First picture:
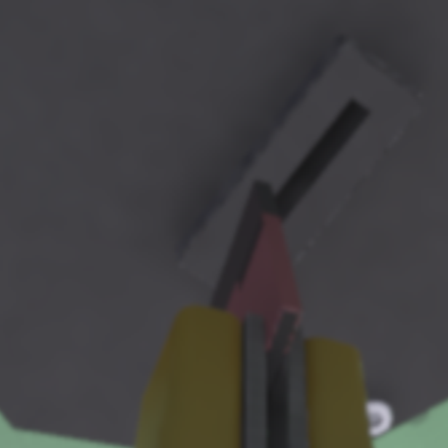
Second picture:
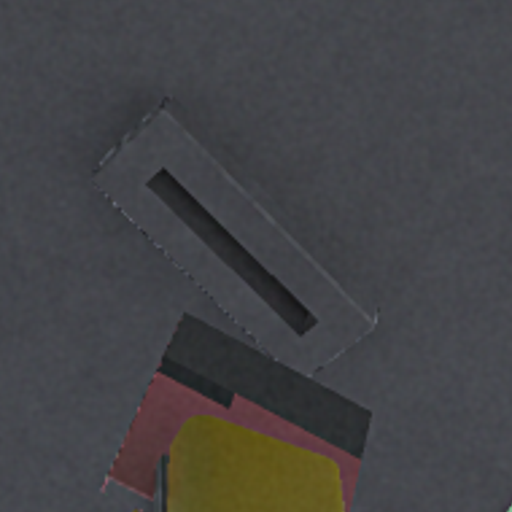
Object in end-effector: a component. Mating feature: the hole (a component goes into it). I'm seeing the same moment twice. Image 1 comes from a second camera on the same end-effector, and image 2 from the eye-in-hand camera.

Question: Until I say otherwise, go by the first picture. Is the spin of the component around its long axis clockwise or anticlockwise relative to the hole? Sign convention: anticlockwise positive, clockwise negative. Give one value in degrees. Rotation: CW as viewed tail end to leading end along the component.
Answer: 18
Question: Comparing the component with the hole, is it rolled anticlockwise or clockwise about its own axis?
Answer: anticlockwise
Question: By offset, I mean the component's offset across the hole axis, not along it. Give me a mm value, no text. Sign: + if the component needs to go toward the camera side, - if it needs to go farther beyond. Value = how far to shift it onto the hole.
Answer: 6
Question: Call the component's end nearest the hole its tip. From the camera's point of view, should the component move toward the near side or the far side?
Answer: Toward the near side.
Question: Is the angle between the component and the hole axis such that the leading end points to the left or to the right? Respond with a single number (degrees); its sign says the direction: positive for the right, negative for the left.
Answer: 0
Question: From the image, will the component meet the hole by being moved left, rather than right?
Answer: No
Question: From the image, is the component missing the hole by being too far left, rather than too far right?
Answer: Yes
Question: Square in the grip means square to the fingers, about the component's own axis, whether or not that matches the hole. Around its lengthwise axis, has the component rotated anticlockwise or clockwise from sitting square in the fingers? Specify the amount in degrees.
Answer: 0°
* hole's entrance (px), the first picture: (298, 184)
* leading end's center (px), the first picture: (230, 269)
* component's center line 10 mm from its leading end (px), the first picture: (236, 308)
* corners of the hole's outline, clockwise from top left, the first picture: (351, 97), (371, 111), (247, 267), (227, 254)
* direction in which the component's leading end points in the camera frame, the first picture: [-0.08, -0.52, 0.85]
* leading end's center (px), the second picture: (275, 368)
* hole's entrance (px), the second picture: (233, 254)
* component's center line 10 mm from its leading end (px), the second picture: (259, 416)
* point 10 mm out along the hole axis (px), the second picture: (214, 297)
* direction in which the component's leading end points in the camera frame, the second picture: [0.20, -0.60, 0.78]
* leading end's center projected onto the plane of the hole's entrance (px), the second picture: (287, 334)
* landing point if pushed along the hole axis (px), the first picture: (226, 243)
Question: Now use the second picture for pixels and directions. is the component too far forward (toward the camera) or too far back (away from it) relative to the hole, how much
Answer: too far back, 7 mm
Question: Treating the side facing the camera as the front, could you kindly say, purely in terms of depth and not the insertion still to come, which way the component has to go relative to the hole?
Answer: Toward the front
